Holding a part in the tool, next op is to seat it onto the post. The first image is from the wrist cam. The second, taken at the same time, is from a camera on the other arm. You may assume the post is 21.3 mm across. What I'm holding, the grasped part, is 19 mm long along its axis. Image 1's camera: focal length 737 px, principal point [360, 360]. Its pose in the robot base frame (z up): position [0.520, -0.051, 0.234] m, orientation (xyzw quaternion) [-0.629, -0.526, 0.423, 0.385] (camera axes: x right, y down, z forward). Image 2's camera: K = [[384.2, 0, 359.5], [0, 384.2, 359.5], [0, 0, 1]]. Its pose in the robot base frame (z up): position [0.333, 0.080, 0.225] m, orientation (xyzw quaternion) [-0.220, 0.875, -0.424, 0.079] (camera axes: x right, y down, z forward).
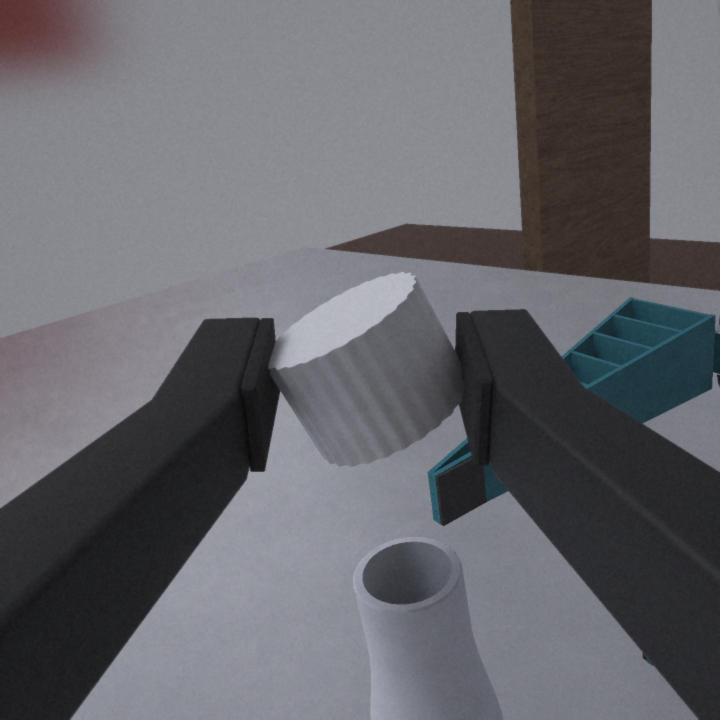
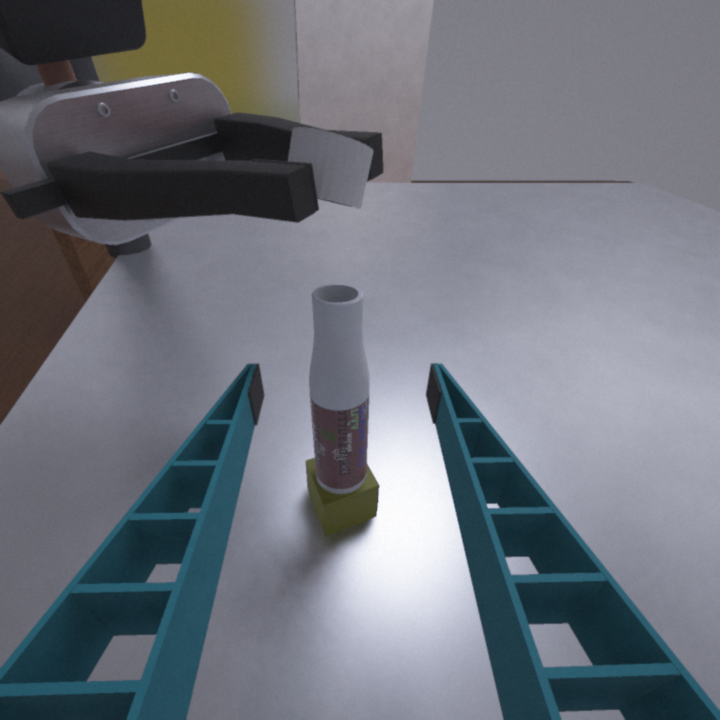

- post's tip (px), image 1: [406, 571]
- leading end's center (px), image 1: [393, 412]
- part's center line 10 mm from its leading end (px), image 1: [364, 364]
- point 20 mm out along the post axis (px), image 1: [390, 485]
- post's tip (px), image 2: [337, 293]
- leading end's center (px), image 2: [322, 199]
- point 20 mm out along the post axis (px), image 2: [336, 245]
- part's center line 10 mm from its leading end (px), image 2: [328, 169]
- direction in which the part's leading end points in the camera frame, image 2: [-0.22, 0.92, 0.33]
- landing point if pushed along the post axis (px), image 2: [326, 294]
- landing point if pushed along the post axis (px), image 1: [424, 580]

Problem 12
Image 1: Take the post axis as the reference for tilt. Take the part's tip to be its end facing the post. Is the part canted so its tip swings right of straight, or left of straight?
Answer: Right

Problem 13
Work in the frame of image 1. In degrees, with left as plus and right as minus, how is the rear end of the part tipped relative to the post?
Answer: +18°

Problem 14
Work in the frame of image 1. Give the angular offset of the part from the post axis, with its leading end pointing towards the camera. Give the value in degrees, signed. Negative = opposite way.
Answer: +4

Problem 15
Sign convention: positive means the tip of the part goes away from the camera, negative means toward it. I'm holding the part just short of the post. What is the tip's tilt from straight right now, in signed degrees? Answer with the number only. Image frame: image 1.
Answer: -4

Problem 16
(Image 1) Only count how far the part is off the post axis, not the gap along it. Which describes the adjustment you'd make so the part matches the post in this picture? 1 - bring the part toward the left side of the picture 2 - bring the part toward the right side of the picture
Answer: 1

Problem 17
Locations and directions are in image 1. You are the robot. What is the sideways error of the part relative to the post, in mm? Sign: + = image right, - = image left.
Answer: +3 mm

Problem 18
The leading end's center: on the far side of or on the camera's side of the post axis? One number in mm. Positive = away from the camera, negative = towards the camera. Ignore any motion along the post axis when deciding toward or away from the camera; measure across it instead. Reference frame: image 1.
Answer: -3
